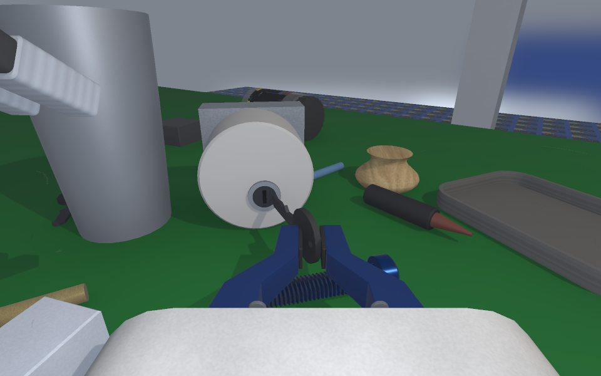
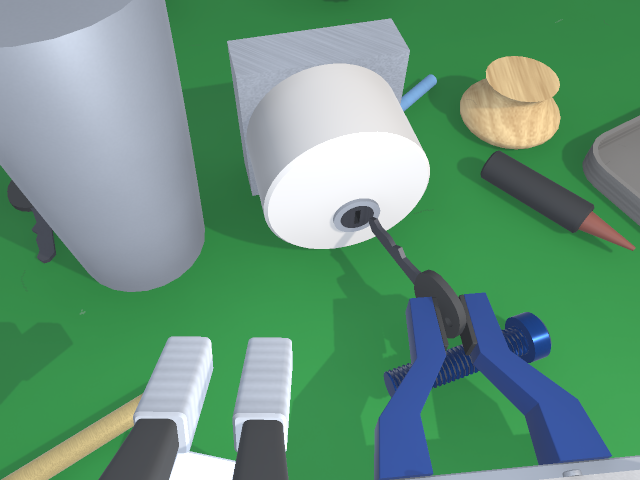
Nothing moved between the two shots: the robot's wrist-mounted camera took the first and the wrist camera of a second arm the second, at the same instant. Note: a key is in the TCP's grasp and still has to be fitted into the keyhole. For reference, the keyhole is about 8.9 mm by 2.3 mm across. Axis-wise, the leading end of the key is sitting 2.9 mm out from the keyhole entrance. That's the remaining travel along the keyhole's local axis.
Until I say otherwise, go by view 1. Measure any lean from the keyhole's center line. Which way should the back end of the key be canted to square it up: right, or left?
It should be canted left.
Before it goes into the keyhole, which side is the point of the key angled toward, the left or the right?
It's angled toward the left.
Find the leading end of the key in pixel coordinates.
(273, 197)
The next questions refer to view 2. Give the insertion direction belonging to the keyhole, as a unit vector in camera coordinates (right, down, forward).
[-0.24, -0.79, 0.56]
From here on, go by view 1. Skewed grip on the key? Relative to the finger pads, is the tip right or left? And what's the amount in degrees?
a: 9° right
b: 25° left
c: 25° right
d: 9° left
b
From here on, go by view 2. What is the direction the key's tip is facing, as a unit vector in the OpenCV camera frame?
[-0.50, -0.71, 0.50]
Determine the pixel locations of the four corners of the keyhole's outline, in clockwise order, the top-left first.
(355, 211), (360, 210), (359, 223), (353, 224)
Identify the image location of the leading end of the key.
(370, 219)
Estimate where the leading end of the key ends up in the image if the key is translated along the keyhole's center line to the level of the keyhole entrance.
(368, 214)
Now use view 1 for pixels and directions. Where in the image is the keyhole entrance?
(264, 196)
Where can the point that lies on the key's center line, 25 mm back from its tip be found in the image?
(289, 216)
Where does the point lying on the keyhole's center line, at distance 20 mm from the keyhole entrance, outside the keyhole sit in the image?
(266, 212)
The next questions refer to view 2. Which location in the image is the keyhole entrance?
(357, 217)
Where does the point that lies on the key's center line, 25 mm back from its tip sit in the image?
(405, 263)
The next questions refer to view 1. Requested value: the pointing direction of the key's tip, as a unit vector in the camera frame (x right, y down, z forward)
[-0.42, -0.37, 0.83]
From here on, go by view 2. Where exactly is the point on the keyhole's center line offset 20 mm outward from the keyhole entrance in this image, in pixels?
(371, 255)
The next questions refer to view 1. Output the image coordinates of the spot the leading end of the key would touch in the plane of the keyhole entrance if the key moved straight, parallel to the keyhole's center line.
(272, 195)
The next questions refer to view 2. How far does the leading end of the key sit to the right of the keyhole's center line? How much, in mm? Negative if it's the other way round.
5
